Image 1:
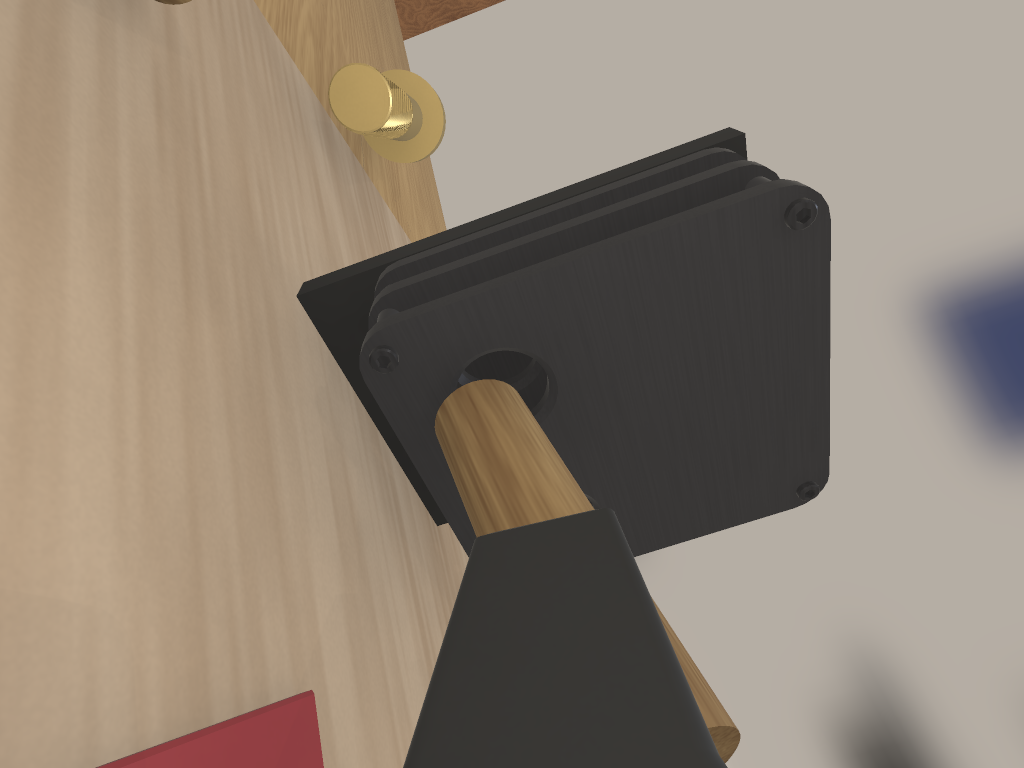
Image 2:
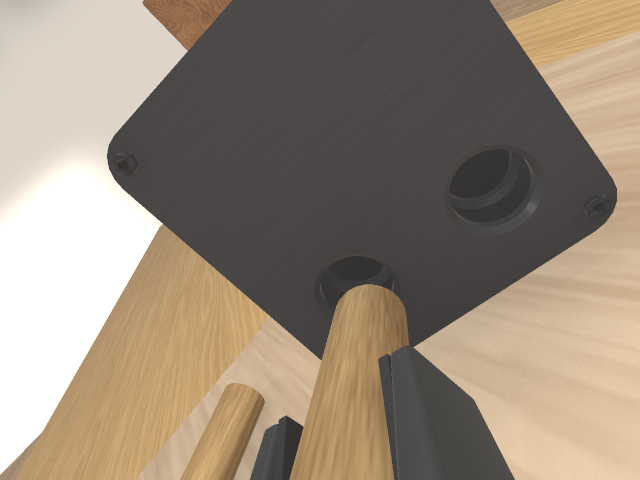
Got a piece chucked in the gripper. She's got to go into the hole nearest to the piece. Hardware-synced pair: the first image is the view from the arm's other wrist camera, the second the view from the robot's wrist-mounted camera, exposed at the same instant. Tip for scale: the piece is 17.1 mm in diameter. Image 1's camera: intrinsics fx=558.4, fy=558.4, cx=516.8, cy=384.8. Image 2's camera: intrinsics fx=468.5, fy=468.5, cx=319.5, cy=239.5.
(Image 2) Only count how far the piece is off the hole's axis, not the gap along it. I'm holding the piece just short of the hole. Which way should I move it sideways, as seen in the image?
Left.
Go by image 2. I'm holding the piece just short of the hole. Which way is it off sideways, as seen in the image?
Right.
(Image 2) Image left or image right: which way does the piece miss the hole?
Image right
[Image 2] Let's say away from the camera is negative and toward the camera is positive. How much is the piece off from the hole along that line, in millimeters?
-4 mm
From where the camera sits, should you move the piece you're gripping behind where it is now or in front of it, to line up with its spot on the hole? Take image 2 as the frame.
In front
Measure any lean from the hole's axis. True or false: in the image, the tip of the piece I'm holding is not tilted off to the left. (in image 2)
True
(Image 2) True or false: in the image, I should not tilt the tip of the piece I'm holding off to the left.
False
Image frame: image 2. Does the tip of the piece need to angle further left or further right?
Further left
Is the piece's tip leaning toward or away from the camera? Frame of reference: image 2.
It's leaning away from the camera.
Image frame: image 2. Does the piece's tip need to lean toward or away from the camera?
It needs to lean toward the camera.
